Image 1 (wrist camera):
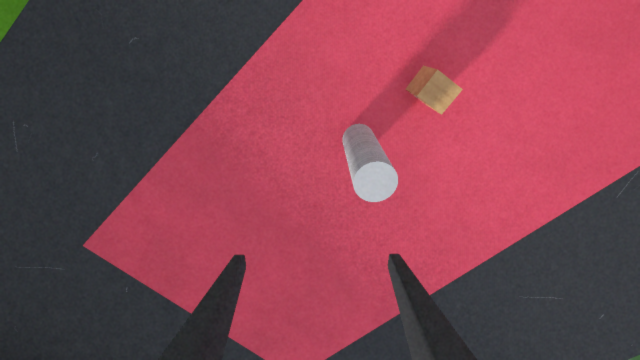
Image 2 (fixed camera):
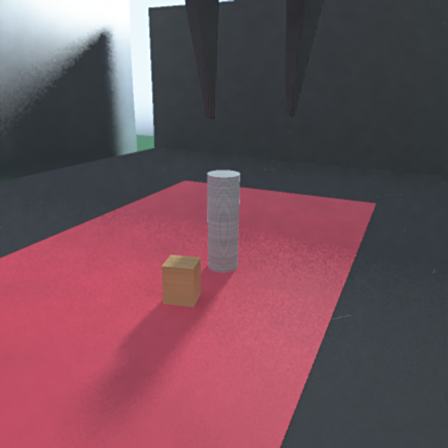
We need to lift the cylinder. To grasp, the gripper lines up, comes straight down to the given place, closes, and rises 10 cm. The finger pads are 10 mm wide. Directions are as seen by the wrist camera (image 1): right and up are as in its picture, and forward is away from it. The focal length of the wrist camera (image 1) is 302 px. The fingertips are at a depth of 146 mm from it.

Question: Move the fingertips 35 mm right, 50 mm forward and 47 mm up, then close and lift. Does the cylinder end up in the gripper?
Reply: Yes
